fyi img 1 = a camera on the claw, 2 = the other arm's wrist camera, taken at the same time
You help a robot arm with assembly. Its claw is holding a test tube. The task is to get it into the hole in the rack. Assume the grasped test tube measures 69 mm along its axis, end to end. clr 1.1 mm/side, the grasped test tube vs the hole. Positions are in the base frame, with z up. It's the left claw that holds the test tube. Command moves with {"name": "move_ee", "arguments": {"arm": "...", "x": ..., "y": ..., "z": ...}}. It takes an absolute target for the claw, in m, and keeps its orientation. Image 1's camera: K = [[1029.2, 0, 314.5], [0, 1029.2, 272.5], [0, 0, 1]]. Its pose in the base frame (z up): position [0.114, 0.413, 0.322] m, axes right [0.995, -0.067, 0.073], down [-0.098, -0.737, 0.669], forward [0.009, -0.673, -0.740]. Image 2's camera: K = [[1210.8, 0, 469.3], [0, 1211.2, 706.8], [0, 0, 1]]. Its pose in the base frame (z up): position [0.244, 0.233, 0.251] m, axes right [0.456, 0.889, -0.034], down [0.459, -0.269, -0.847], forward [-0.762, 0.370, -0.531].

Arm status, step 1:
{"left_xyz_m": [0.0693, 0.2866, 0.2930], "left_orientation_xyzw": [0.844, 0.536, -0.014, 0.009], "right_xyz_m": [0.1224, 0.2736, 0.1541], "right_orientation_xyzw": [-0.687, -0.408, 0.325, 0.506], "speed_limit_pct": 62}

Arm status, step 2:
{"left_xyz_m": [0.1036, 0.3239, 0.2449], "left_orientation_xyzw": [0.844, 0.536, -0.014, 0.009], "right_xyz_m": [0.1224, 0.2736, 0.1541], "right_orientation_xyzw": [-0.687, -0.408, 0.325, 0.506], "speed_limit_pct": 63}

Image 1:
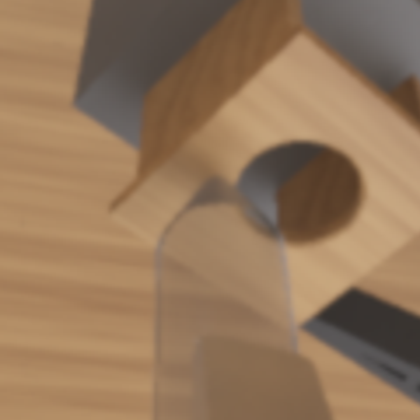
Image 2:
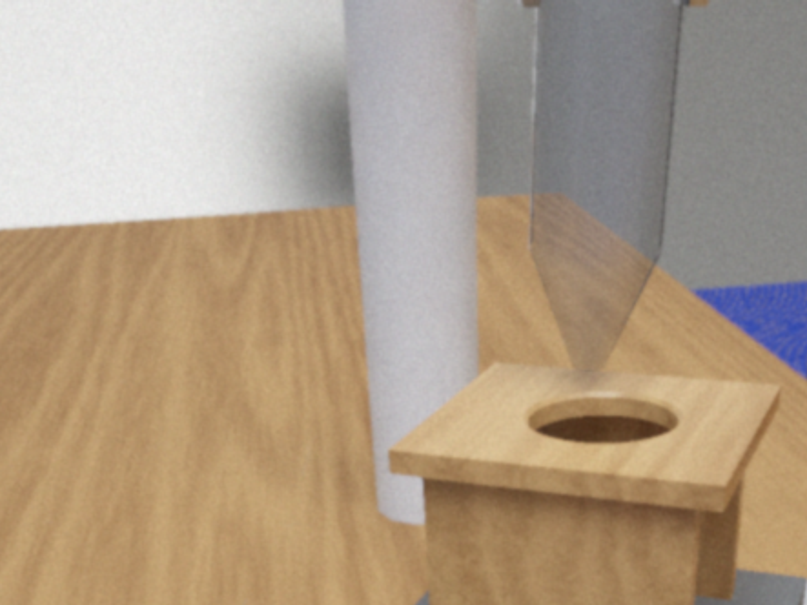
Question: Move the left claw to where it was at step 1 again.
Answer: {"name": "move_ee", "arguments": {"arm": "left", "x": 0.0693, "y": 0.2866, "z": 0.2930}}

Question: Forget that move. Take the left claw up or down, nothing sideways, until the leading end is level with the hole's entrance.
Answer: {"name": "move_ee", "arguments": {"arm": "left", "x": 0.1036, "y": 0.3239, "z": 0.2421}}
